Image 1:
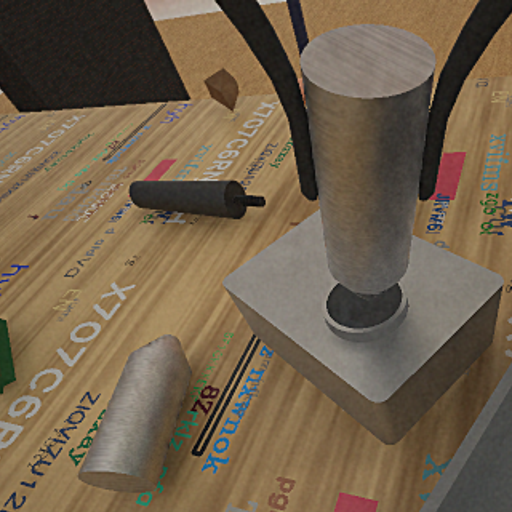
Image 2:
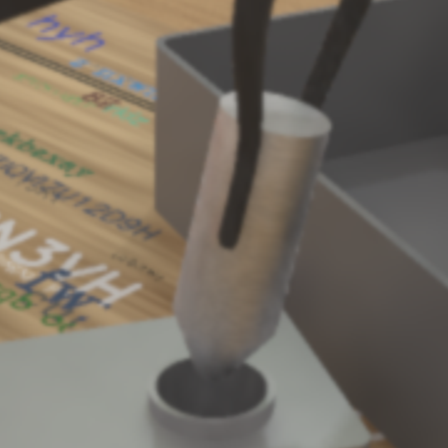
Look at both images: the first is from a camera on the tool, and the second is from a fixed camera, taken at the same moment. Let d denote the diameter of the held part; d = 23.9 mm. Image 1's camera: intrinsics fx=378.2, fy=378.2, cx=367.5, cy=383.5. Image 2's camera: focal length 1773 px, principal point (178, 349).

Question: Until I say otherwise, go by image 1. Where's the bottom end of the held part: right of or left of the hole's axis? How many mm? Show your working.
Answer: Leading end at (368, 290), hole at (363, 299)
Gap along the axis ≈ 2.3 mm
Pushed straight in, it lands at (369, 295)
Its miss has a component of 5.8 px right
Scale that way ≈ 3.01 px/mm
Offset = 5.8 / 3.01 = 1.9 mm
Final answer: right, 1.9 mm

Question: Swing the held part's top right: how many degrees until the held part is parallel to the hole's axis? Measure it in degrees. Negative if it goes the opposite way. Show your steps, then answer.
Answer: Leading end at (368, 290)
50 mm back along its center line: (368, 135)
If it were straight, that would be at (331, 122)
The difference has a component of 31.8 px right
At about 4.71 px/mm, that's 31.8 / 4.71 = 6.8 mm
Its top leans asin(6.8 / 50) = 8° that way, so its leading end points left
Final answer: -8

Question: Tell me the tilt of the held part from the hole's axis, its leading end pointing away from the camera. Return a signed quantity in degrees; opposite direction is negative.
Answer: 9
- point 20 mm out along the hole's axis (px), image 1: (352, 249)
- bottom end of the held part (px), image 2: (211, 372)
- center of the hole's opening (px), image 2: (211, 386)
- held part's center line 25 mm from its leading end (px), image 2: (235, 274)
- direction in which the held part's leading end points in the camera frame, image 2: [-0.20, 0.86, 0.46]
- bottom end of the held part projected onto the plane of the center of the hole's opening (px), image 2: (210, 381)
